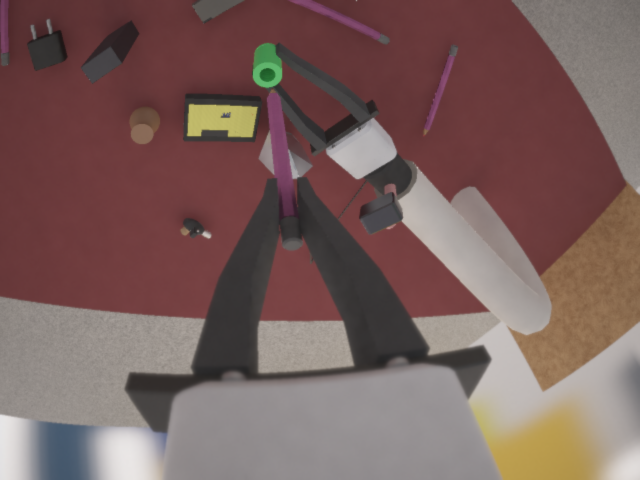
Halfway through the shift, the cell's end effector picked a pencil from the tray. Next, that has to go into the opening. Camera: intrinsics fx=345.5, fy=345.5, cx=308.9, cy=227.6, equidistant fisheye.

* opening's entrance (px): (267, 75)
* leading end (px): (272, 88)
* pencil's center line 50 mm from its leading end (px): (276, 125)
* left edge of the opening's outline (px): (259, 75)
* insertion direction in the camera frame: [-0.09, -0.81, 0.58]
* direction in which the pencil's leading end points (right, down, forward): [-0.14, -0.78, 0.61]
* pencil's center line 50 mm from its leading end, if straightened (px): (273, 128)
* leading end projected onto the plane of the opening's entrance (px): (272, 71)
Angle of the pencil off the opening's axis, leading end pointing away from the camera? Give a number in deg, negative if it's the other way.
+2.3
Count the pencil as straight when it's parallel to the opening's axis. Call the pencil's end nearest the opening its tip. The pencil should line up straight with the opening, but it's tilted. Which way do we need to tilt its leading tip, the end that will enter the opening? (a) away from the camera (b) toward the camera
b
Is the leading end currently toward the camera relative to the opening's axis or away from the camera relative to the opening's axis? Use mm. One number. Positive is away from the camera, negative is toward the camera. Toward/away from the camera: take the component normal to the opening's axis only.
-3.4
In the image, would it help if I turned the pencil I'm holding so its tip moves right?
Yes
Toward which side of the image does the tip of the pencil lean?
Left
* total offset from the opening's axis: 5.1 mm
